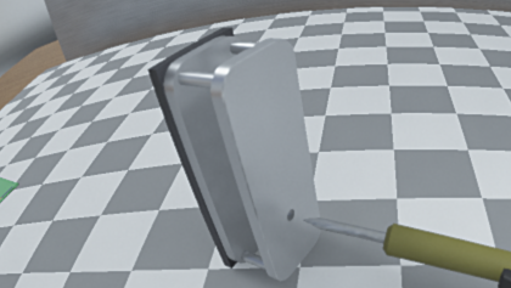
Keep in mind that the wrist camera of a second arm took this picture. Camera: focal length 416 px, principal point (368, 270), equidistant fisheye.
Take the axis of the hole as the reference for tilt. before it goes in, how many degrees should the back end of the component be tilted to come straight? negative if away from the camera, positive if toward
+13°
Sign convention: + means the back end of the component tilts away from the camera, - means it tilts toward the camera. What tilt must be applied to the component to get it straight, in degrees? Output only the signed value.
-13
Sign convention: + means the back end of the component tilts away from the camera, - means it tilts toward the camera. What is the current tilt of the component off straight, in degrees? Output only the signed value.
+13
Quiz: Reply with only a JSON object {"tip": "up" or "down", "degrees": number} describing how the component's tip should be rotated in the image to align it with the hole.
{"tip": "up", "degrees": 7}
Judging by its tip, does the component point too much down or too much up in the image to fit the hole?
down
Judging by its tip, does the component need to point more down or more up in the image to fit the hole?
up
